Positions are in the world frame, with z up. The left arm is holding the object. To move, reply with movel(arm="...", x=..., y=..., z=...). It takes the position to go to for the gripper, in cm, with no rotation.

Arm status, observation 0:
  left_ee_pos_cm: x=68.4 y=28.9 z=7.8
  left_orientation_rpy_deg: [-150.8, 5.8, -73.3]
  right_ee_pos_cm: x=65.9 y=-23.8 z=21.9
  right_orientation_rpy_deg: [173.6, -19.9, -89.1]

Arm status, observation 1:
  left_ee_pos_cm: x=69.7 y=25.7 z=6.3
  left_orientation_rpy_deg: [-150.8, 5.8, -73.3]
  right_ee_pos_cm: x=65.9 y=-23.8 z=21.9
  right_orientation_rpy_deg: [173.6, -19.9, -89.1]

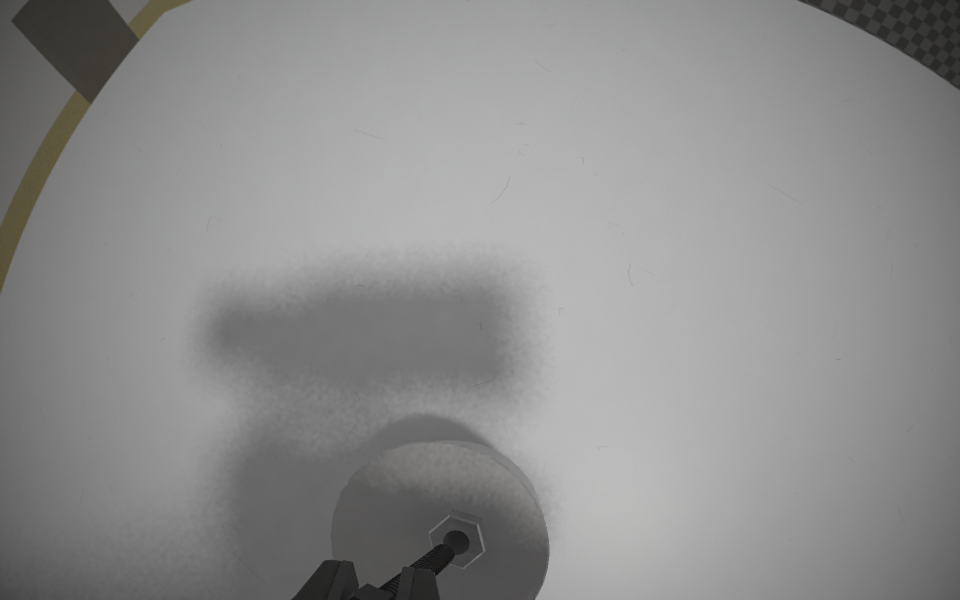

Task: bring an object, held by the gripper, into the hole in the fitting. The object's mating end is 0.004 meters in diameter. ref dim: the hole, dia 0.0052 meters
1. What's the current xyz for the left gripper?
x=69.7 y=25.7 z=6.3

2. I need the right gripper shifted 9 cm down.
movel(arm="right", x=65.9, y=-23.8, z=12.9)
